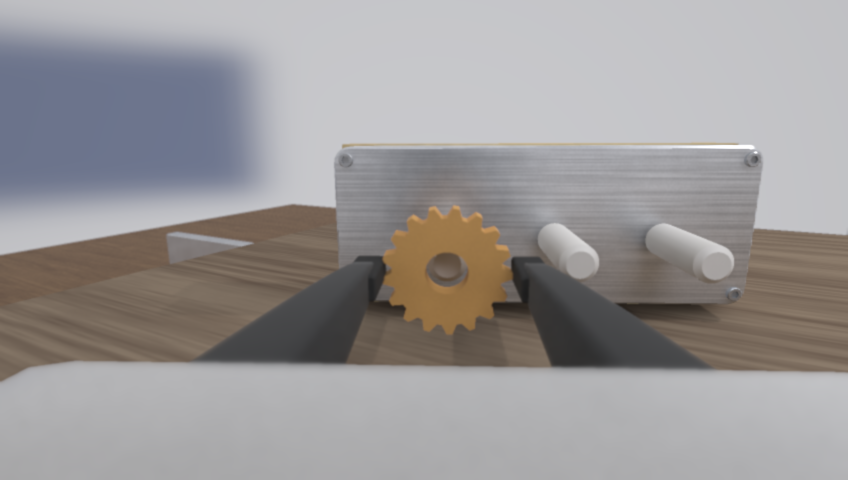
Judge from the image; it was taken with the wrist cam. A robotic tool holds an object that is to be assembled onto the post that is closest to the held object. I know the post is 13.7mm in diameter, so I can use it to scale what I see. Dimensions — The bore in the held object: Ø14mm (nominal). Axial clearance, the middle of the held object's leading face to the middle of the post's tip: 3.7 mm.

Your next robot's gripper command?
It's lined up and straight, so slide it straight on.
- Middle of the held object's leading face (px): (446, 267)
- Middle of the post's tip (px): (447, 264)
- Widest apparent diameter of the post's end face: 28 px
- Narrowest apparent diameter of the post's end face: 27 px
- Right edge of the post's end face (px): (461, 264)
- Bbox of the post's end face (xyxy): [433, 250, 461, 277]
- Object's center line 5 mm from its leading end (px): (446, 271)
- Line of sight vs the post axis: 15°
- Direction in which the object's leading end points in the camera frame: [0.04, -0.22, 0.98]
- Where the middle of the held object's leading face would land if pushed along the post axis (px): (446, 264)
